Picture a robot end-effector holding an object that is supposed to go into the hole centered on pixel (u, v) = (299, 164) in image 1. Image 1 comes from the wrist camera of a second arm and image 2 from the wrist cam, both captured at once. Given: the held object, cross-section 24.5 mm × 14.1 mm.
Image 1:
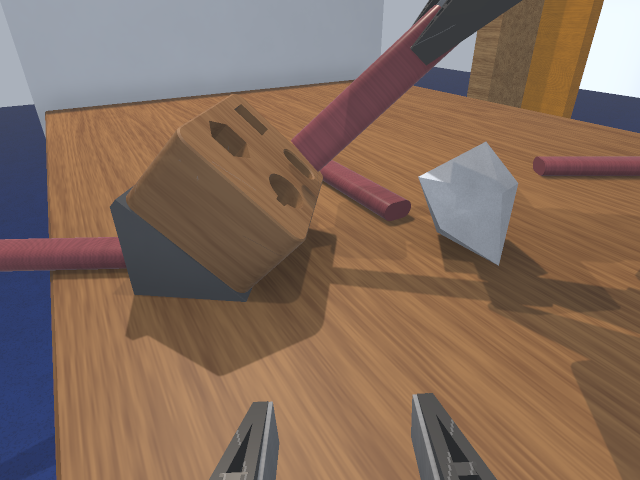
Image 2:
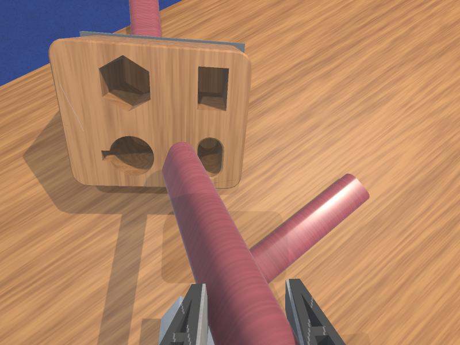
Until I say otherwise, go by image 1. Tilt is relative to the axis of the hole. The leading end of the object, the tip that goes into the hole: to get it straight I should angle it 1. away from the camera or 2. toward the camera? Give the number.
1
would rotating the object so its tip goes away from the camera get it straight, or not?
yes
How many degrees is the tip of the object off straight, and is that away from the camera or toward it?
16°, toward the camera
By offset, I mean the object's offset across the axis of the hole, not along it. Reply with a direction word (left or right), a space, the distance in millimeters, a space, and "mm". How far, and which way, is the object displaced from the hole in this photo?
left 1.1 mm
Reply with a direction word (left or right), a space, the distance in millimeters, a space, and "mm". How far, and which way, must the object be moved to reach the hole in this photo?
right 1.1 mm
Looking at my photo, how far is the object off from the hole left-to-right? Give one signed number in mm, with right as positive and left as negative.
-1.1 mm
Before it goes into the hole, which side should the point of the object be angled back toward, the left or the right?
It should be angled back toward the right.
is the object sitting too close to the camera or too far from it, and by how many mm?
too close to the camera, 17.3 mm
